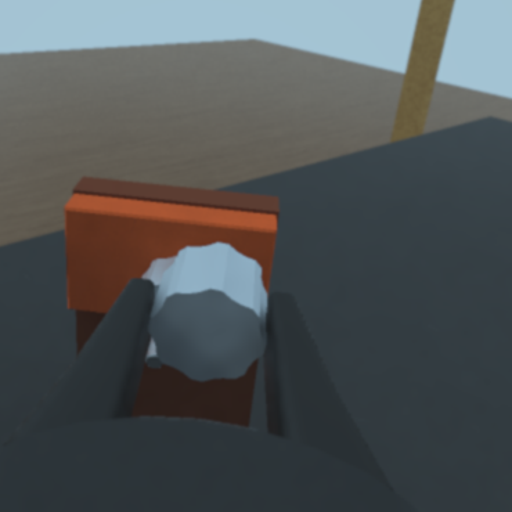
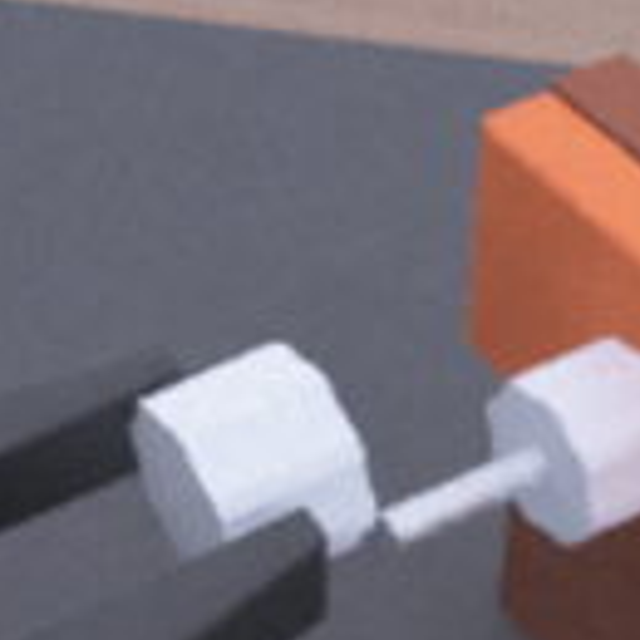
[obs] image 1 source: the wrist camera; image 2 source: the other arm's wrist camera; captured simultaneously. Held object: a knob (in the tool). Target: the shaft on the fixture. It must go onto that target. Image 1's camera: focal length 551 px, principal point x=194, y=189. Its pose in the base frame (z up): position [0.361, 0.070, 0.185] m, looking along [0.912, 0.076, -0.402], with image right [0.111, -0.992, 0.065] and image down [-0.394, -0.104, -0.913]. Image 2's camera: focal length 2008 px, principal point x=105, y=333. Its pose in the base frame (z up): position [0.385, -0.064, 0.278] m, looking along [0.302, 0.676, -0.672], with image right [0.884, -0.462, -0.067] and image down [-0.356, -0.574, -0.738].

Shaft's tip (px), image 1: x=154, y=362
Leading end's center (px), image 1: x=214, y=286
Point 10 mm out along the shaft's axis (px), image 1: x=148, y=385
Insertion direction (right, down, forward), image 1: [0.11, -0.39, 0.91]
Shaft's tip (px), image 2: x=385, y=533
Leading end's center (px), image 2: x=318, y=442
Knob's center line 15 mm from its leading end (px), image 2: x=204, y=494
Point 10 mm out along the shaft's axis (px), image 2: x=323, y=562
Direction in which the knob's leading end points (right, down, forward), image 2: [0.89, -0.38, 0.26]
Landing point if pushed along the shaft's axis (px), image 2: x=474, y=374
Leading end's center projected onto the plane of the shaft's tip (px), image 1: x=220, y=242

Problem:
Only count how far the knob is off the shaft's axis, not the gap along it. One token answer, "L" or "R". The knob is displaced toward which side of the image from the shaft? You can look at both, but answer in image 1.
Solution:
R

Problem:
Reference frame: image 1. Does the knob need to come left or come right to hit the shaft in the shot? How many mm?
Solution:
Left, 11 mm

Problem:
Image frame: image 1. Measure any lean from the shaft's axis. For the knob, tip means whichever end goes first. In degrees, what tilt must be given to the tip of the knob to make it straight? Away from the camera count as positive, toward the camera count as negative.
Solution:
+3°

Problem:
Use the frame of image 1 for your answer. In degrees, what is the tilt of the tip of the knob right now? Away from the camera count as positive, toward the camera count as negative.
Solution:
-3°

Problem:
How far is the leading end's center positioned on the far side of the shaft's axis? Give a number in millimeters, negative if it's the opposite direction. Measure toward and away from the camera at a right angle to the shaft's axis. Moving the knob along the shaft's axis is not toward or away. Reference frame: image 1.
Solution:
-46

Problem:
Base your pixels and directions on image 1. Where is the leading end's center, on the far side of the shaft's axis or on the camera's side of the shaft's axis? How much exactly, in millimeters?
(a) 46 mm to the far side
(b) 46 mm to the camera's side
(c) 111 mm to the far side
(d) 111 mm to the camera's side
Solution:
b

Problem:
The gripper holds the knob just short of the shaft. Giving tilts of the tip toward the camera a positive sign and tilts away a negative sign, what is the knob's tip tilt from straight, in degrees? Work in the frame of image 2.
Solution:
+3°

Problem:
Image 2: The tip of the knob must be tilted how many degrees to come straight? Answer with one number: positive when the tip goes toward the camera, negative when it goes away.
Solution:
-3°
